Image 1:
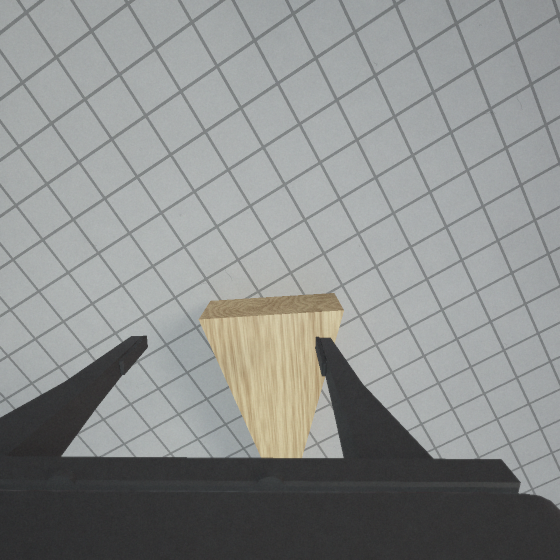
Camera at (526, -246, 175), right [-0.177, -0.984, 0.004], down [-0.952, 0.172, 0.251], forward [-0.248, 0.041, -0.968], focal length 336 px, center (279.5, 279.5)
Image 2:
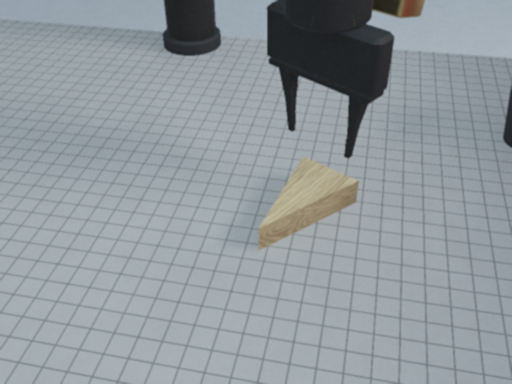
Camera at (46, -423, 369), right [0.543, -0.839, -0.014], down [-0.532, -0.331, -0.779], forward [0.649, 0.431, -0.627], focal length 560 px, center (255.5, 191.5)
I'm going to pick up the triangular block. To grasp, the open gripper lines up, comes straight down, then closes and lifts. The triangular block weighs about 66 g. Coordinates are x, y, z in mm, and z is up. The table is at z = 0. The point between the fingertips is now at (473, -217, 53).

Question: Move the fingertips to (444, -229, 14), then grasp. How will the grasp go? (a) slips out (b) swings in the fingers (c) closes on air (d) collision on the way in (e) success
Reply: e
